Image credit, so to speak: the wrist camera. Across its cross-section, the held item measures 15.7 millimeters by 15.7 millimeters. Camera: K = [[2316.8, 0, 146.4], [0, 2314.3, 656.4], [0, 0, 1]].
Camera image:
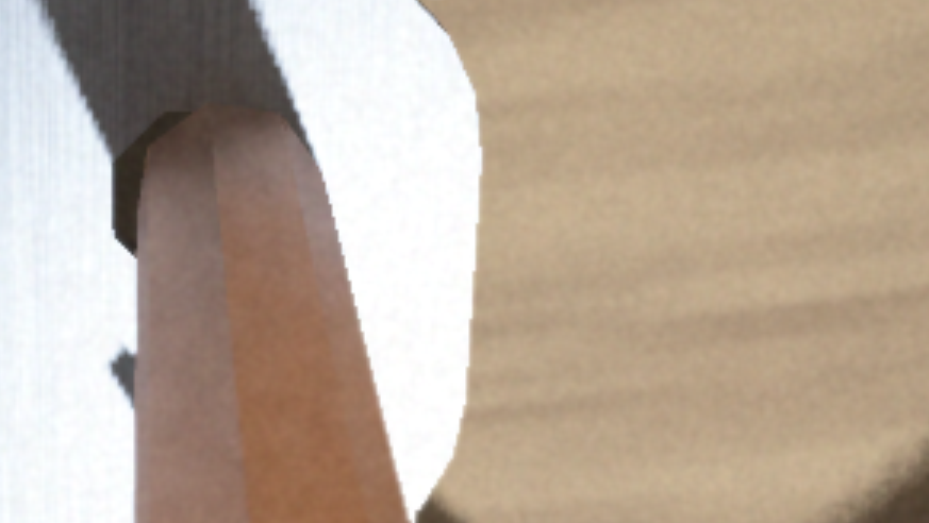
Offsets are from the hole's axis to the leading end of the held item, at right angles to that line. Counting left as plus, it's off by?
-2.5 mm
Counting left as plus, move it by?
2.5 mm
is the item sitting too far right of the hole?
yes
